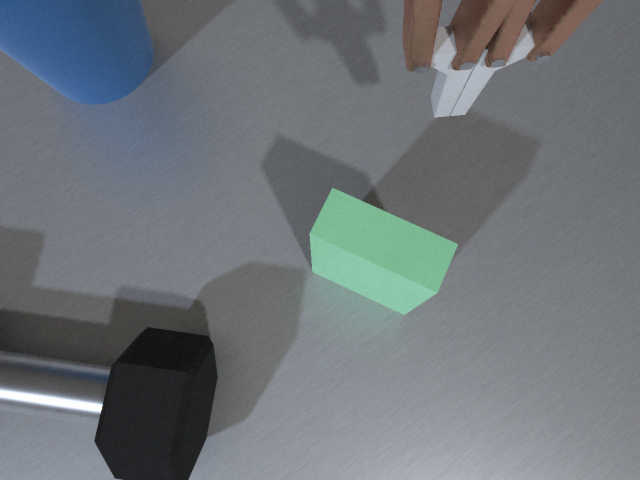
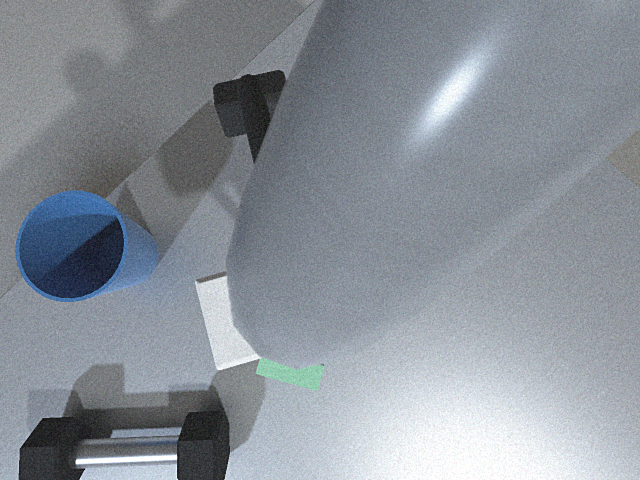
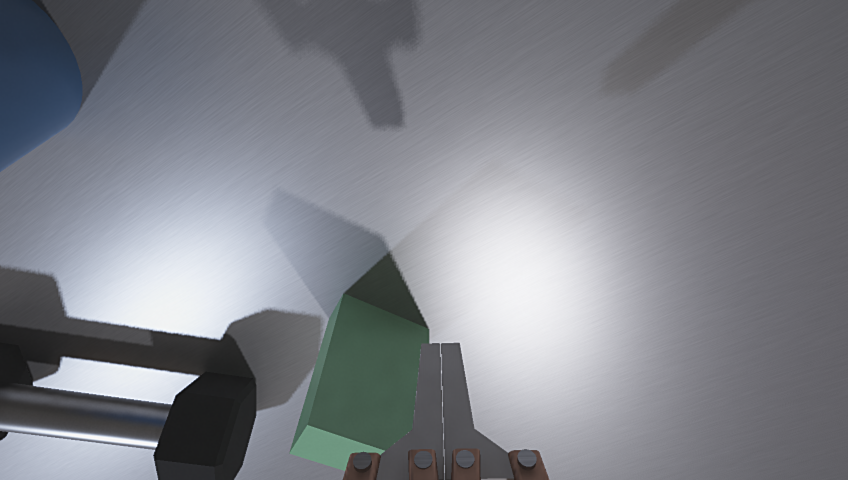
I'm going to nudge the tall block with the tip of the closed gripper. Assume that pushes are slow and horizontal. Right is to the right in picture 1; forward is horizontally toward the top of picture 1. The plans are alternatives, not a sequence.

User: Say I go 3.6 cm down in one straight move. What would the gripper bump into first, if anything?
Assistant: Nothing

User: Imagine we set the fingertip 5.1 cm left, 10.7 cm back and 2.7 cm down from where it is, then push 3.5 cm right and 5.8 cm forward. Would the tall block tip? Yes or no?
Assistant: Yes
